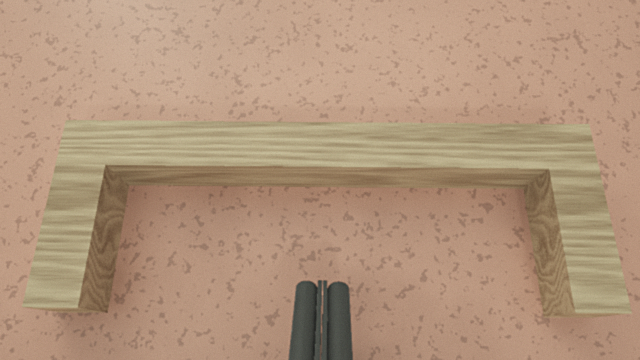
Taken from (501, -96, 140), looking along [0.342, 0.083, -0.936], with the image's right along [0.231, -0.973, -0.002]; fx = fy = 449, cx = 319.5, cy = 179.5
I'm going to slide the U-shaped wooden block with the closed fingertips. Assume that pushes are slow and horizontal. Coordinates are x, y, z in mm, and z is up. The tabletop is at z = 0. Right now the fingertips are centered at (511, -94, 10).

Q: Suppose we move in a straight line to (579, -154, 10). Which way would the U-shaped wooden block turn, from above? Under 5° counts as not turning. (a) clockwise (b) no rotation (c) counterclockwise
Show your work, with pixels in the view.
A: The push goes from (322, 307) to (554, 137).
In the view, it goes mostly right.
The center of mass is at (326, 183).
The push's line passes below the center of mass.
Pushing right, below the center of mass, turns it counterclockwise.
Answer: c
